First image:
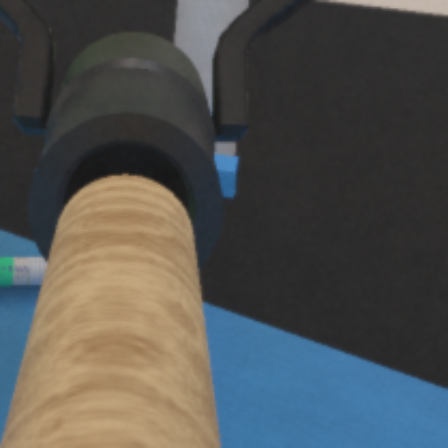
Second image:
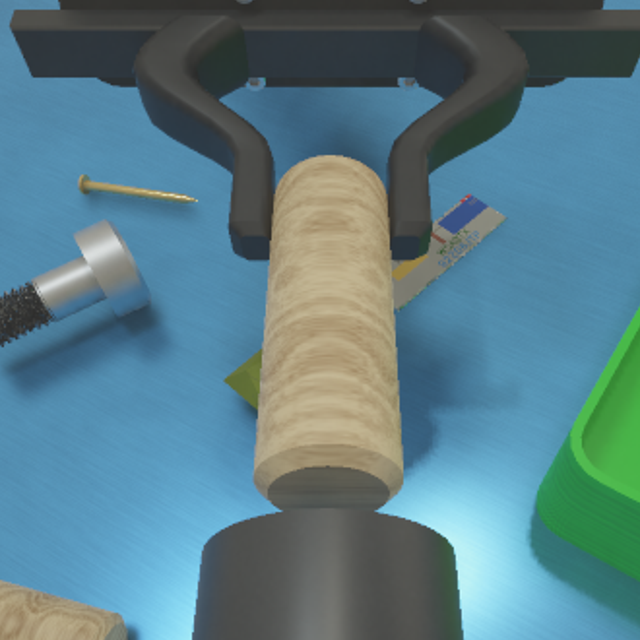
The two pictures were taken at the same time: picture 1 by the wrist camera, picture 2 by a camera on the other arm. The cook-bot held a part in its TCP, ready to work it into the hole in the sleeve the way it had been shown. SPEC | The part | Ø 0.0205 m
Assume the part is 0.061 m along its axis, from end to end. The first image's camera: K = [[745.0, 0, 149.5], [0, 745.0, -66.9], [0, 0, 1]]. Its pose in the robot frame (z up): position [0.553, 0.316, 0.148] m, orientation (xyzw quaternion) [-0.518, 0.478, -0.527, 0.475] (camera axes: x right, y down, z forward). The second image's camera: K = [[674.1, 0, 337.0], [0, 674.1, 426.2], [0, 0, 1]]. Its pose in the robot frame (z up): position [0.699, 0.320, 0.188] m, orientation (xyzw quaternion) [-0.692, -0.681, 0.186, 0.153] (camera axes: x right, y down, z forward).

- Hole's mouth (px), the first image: (125, 208)
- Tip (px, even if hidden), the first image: (124, 235)
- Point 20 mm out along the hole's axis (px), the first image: (121, 273)
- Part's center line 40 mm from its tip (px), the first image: (112, 433)
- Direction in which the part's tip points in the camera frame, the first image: [0.00, -0.07, 1.00]
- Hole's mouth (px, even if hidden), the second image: (328, 562)
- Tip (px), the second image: (328, 495)
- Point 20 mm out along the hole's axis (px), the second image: (329, 429)
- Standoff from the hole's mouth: 9.4 mm
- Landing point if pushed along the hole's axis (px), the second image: (327, 562)
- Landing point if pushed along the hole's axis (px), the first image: (126, 208)
